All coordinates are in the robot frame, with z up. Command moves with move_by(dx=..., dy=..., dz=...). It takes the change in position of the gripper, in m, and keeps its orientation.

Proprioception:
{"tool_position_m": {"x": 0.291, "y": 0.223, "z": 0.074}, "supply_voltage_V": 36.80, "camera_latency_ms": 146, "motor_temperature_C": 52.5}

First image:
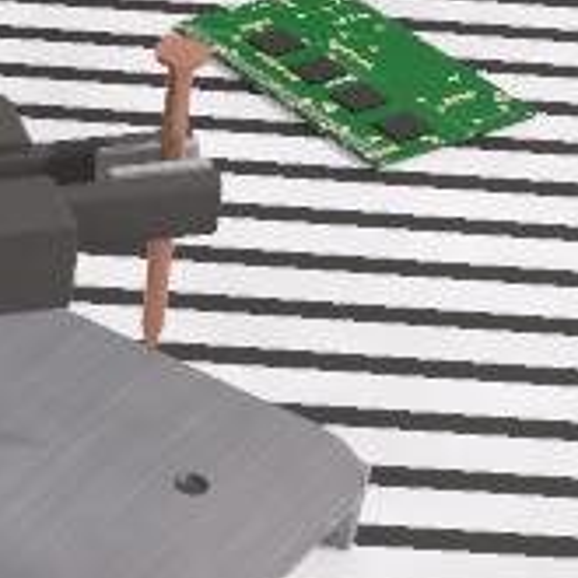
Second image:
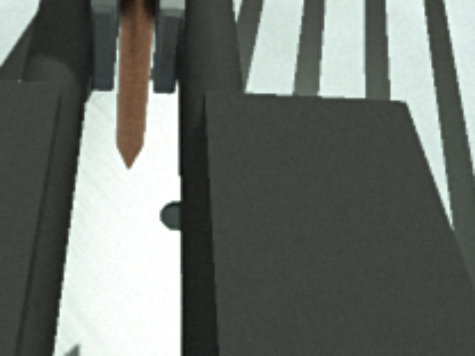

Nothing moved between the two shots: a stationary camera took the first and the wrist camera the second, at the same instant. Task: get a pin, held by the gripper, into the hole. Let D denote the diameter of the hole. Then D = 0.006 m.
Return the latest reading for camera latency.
146 ms
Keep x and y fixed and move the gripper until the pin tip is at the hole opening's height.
move_by(dx=0.000, dy=0.000, dz=-0.021)
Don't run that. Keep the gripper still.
move_by(dx=0.000, dy=0.000, dz=0.000)
